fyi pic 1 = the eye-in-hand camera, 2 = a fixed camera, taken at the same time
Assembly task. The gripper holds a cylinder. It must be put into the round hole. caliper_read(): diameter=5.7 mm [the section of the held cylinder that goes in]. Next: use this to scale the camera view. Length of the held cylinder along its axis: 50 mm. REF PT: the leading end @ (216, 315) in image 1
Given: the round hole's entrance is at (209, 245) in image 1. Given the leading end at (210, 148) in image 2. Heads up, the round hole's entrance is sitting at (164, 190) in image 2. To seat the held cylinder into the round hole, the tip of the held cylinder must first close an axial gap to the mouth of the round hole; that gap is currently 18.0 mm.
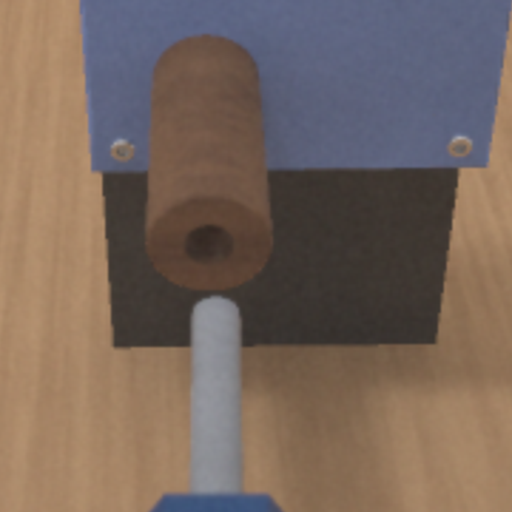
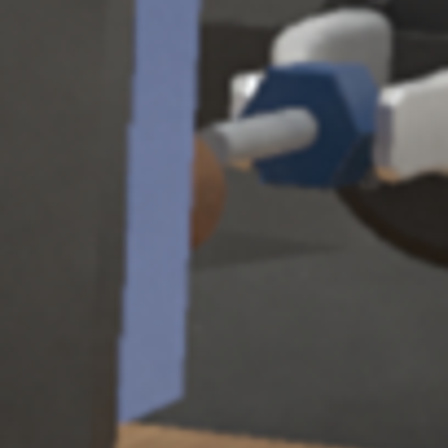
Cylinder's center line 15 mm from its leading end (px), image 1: (216, 405)
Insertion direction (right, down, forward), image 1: [-0.01, -0.61, 0.79]
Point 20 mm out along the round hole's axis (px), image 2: (218, 176)
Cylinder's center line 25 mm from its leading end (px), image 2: (274, 133)
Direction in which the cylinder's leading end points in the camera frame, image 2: [-0.46, 0.09, -0.88]
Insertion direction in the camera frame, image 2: [-0.45, 0.09, -0.89]
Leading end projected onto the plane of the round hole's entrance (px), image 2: (161, 160)
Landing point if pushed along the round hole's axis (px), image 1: (213, 222)

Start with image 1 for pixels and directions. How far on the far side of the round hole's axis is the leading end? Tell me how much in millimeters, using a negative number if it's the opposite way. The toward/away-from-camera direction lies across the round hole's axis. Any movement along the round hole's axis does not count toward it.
-3.9

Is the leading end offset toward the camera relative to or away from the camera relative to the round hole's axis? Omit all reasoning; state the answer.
Toward
